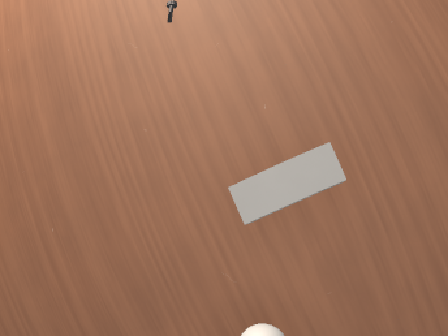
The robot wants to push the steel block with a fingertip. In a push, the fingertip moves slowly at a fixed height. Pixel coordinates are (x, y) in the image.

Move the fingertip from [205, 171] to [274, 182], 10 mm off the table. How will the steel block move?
It slides, and turns counterclockwise by about 20° (seen from above).
